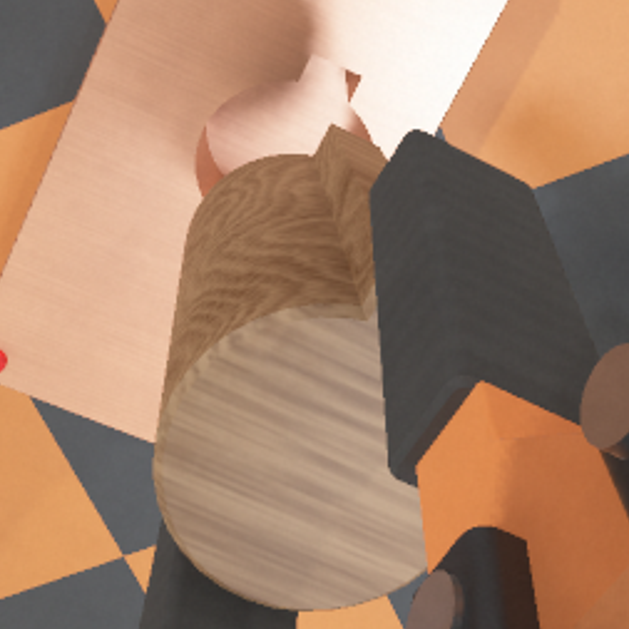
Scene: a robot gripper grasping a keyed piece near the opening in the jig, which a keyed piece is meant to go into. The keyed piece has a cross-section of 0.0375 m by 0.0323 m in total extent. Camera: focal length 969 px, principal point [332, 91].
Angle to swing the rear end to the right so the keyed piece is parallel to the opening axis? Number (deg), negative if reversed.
-4

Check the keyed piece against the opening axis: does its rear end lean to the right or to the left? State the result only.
right

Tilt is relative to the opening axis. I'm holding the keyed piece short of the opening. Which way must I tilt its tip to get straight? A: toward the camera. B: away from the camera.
A

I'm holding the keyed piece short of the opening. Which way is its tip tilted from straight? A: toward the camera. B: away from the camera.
B

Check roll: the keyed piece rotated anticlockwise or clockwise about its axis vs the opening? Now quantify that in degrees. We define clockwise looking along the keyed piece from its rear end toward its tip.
3 deg clockwise

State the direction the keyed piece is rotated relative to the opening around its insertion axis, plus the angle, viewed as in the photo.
clockwise, 3°

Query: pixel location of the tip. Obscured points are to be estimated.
[289, 253]

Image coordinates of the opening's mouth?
[285, 167]

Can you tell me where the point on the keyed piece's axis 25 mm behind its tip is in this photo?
[300, 319]

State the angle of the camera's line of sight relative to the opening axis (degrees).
23

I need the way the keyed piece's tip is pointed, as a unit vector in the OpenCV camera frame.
[-0.10, -0.18, 0.98]

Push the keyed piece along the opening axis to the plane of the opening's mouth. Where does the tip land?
[294, 168]
